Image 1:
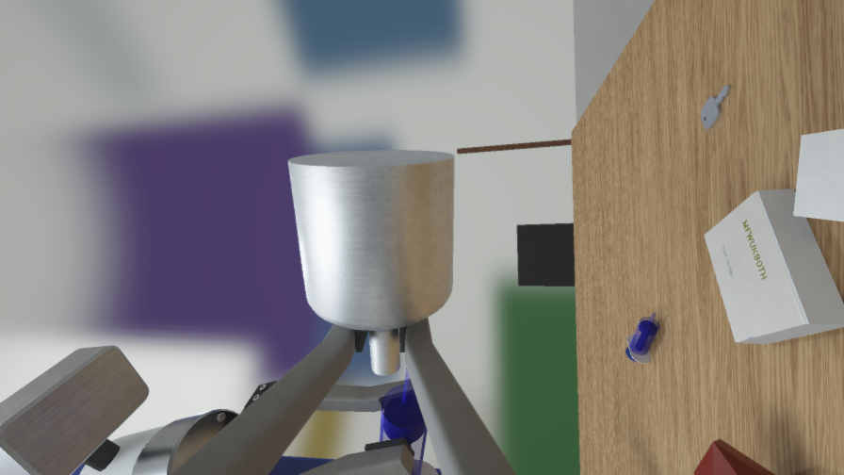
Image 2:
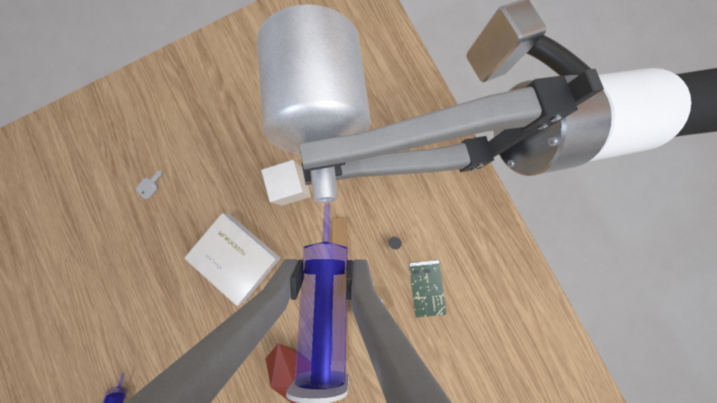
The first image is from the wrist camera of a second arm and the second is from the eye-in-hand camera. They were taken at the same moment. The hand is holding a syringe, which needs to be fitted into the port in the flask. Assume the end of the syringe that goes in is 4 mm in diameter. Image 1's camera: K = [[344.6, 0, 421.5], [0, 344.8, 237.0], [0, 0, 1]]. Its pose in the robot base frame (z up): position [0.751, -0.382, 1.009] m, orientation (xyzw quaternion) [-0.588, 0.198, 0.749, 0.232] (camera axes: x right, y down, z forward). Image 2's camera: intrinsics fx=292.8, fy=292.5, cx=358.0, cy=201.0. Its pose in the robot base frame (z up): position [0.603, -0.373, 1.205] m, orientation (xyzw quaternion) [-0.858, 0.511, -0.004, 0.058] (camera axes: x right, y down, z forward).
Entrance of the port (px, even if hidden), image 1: [386, 366]
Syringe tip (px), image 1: [410, 368]
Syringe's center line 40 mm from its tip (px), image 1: [403, 428]
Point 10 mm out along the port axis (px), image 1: [387, 385]
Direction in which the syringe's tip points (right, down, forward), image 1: [0.09, -0.89, -0.45]
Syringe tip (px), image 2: [327, 204]
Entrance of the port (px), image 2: [325, 200]
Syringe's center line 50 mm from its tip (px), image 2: [323, 303]
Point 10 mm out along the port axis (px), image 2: [327, 219]
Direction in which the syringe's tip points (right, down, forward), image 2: [0.00, -0.95, 0.31]
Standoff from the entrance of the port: 0.4 mm
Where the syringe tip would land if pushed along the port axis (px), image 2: [327, 204]
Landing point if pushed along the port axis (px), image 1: [410, 367]
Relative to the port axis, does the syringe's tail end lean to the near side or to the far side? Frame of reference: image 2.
Near side
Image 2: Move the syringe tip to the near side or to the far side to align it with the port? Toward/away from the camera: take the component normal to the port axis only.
Near side
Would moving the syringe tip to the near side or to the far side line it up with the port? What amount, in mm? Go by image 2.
Near side, 10.4 mm
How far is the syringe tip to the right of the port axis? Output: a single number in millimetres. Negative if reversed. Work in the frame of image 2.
0.5
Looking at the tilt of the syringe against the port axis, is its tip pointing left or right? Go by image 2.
Right
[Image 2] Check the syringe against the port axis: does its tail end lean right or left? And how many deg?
Left, 8°
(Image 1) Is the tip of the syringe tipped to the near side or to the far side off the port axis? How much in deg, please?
Near side, 9°
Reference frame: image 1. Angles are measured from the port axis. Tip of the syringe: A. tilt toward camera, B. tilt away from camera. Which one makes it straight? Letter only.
B
